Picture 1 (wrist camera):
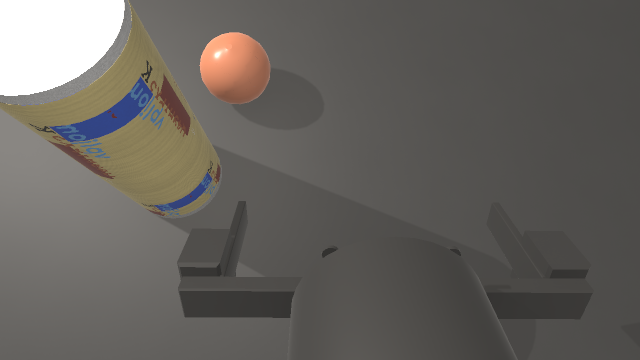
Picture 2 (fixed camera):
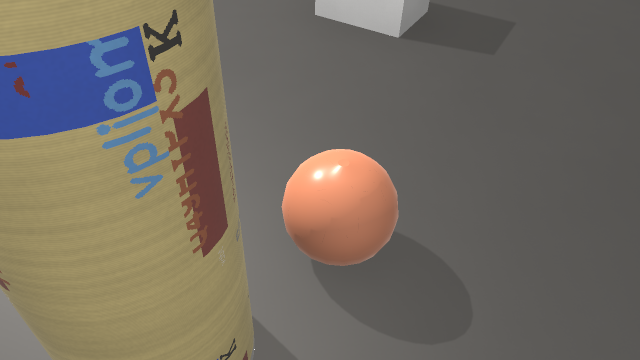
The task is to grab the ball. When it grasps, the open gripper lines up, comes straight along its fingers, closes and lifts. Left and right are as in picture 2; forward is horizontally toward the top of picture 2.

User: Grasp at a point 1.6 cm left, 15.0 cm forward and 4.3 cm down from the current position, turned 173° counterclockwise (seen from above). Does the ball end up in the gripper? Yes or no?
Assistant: No
